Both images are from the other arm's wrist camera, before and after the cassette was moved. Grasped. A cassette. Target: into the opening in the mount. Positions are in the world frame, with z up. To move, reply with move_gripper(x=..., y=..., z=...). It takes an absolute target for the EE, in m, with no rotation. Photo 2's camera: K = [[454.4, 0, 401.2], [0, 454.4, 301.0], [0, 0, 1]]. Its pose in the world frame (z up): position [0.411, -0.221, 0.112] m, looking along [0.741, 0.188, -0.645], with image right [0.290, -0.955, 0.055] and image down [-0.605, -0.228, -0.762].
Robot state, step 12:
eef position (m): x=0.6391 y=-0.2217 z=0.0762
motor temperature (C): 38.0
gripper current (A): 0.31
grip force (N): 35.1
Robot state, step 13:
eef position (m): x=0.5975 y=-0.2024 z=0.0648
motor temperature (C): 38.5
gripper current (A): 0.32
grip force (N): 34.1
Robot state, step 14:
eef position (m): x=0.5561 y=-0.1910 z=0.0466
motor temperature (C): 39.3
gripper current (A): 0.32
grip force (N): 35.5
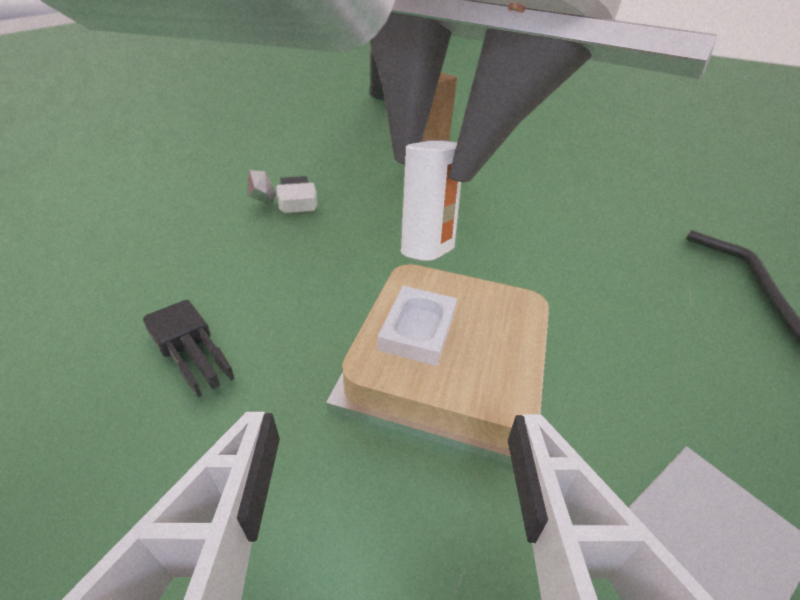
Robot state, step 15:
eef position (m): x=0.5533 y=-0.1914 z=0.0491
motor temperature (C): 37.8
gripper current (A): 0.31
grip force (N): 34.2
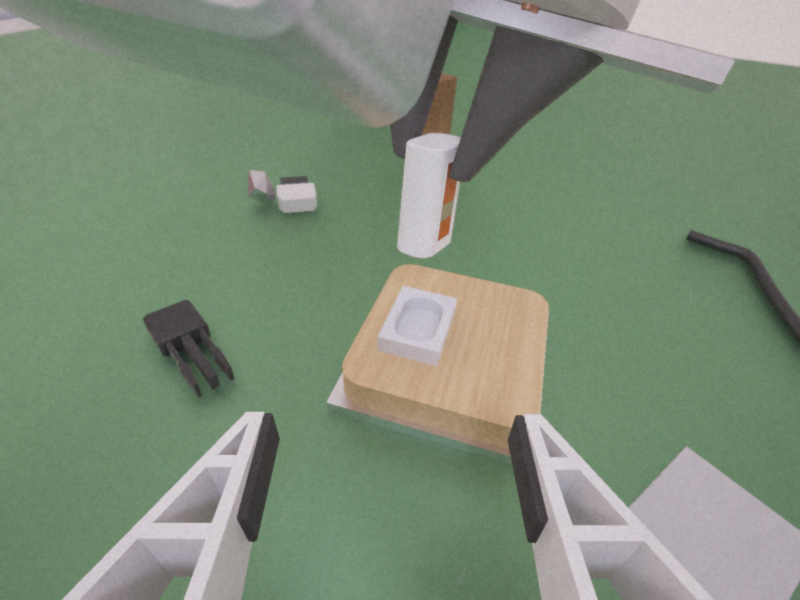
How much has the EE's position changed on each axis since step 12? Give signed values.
x=-0.0858 y=0.0303 z=-0.0271
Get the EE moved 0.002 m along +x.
move_gripper(x=0.5553, y=-0.1914, z=0.0491)
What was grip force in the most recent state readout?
34.2 N
